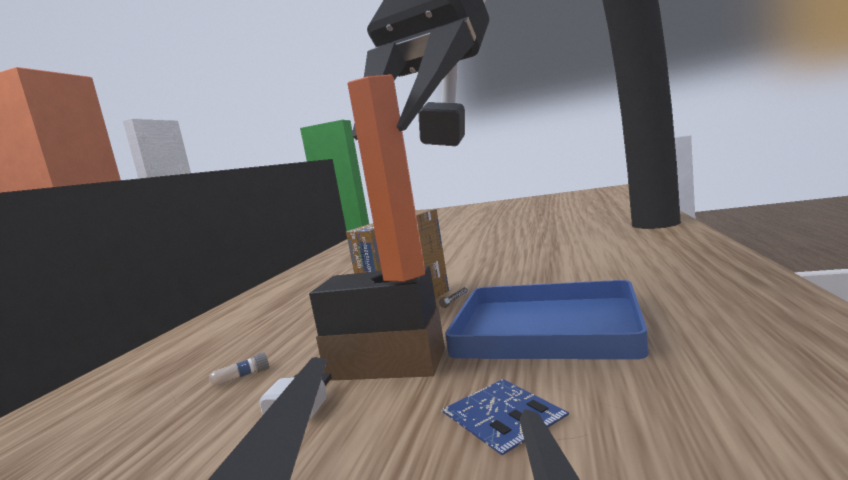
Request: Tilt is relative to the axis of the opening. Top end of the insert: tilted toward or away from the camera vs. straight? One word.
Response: toward
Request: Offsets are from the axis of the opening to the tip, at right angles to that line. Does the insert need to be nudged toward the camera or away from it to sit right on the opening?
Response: Away from it
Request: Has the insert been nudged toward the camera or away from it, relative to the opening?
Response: Toward it
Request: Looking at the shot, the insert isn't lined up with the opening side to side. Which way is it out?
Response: Right
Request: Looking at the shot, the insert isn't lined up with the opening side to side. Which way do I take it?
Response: Left
